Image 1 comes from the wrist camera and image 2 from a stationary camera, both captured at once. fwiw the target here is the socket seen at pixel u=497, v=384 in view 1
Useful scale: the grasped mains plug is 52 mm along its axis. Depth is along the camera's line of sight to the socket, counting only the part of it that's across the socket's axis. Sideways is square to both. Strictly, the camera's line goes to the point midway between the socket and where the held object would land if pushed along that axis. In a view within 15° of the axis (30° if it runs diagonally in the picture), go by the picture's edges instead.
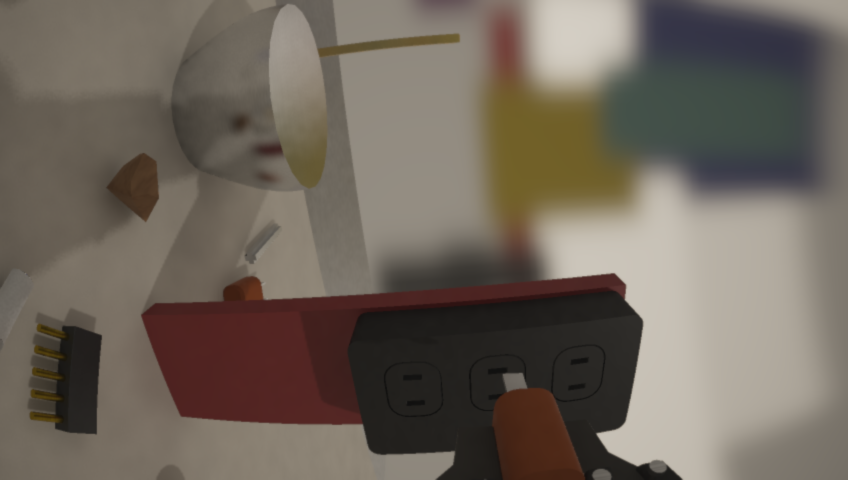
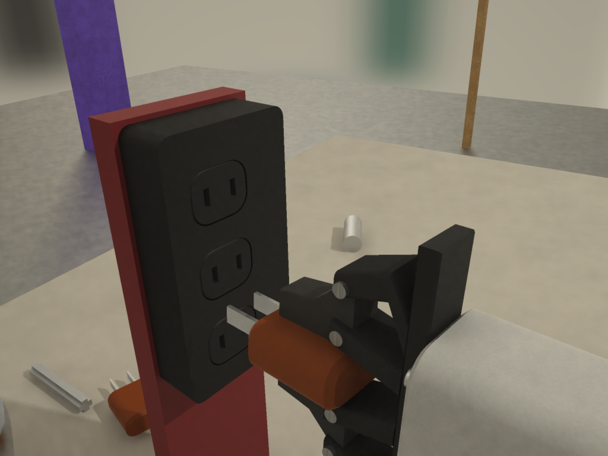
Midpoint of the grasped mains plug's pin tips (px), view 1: (510, 390)
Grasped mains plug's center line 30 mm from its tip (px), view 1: (527, 456)
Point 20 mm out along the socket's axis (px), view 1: (505, 417)
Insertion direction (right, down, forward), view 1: [0.00, -0.30, 0.95]
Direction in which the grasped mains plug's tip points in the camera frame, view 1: [0.00, -0.29, 0.96]
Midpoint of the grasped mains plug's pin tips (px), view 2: (241, 306)
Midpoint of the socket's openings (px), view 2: (227, 268)
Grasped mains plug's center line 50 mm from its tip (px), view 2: (358, 368)
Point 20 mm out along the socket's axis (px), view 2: (263, 285)
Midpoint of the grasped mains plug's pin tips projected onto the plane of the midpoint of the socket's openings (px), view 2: (197, 283)
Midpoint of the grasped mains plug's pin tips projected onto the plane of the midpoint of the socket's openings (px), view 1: (499, 351)
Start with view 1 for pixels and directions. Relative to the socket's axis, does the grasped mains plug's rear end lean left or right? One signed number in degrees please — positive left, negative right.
0
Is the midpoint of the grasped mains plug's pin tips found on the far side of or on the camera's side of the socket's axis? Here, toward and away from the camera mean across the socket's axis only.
Camera's side
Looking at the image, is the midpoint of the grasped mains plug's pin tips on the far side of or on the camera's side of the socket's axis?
Camera's side
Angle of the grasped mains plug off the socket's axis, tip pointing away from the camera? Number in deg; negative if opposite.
1
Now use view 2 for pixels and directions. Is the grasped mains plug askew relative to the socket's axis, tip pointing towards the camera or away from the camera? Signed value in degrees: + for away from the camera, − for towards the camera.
0
